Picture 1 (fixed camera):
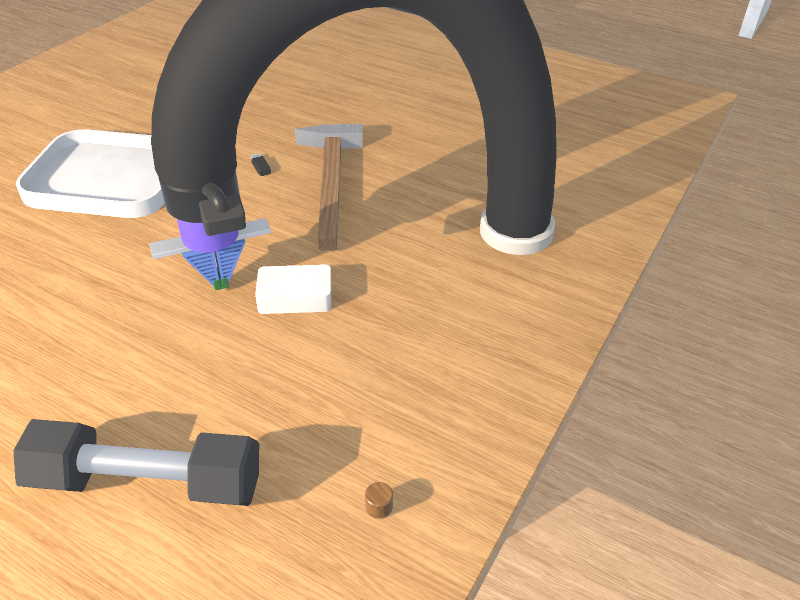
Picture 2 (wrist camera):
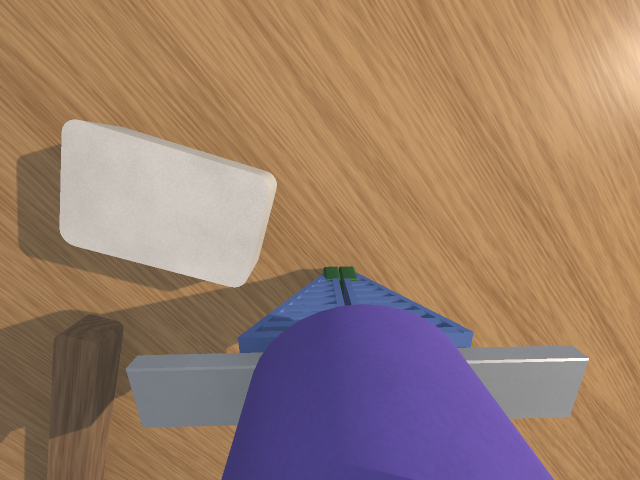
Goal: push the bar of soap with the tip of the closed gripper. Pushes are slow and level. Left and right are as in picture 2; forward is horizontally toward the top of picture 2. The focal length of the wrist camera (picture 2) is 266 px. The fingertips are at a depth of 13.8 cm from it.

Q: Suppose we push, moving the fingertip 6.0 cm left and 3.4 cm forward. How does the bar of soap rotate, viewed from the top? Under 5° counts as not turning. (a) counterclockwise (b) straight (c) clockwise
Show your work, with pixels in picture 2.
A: The push goes from (338, 284) to (215, 222).
In picture 2, it goes mostly left.
The center of mass is at (176, 206). Projected to the push's height, it's at (181, 204).
The push's line passes through the center of mass.
Pushing left, through the center of mass, slides it with almost no turn.
Answer: b

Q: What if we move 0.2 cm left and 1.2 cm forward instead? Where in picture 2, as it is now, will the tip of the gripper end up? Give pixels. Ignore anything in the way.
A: (335, 264)

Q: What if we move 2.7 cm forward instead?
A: (339, 234)

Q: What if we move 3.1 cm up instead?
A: (344, 318)

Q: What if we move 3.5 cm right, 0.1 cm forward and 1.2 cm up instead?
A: (412, 294)

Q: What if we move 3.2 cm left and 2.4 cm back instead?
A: (278, 324)
